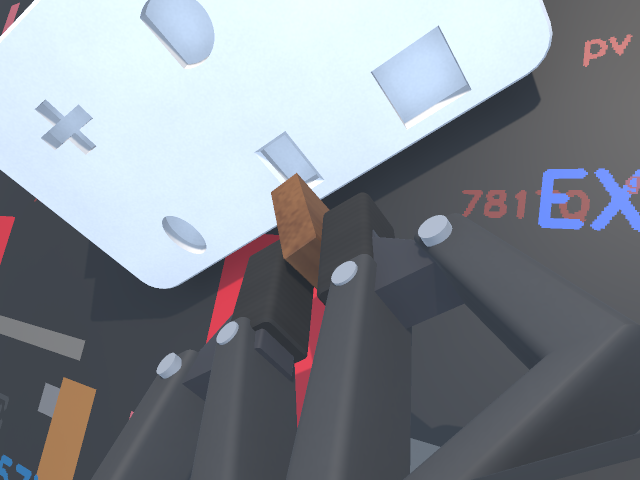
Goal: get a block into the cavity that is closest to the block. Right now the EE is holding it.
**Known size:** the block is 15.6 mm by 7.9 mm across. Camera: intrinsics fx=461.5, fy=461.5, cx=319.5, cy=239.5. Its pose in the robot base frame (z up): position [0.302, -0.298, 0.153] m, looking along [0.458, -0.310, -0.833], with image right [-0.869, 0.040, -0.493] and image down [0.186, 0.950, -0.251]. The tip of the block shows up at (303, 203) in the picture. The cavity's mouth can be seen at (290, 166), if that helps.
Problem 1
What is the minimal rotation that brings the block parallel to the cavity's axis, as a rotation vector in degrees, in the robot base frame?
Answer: [3, 6, -8]

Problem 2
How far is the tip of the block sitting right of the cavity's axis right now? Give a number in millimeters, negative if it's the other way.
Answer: 4.1

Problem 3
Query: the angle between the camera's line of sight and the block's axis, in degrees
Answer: 31.4°

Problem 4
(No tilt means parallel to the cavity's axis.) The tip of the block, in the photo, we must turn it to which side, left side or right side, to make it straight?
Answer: right

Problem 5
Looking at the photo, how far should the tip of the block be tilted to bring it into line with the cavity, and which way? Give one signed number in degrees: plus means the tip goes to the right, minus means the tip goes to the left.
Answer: 9.8°

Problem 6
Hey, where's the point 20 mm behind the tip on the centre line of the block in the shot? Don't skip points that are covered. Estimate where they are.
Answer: (317, 250)

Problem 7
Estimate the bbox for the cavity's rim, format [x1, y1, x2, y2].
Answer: [260, 136, 319, 194]

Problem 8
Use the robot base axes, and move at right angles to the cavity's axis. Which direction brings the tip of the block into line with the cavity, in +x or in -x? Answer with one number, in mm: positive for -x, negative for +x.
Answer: -4.1

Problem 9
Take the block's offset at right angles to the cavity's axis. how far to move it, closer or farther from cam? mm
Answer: farther, 1.5 mm

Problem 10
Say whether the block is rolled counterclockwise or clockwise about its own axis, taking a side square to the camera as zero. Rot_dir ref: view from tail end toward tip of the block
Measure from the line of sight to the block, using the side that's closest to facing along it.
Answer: Counterclockwise

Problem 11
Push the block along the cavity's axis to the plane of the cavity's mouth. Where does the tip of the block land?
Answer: (304, 163)

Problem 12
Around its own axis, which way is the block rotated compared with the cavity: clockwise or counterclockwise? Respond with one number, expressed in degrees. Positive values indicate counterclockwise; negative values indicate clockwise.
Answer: 0.3

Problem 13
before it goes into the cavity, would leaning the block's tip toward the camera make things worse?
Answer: no

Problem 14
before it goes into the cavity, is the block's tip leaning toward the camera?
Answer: no

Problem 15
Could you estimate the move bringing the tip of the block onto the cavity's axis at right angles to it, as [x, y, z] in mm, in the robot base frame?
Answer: [4.1, 0.5, 1.3]

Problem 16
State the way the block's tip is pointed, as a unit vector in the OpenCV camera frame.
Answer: [-0.18, -0.57, 0.80]

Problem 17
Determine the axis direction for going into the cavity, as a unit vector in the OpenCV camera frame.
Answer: [-0.01, -0.60, 0.80]

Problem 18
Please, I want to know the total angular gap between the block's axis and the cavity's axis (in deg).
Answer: 10.2°
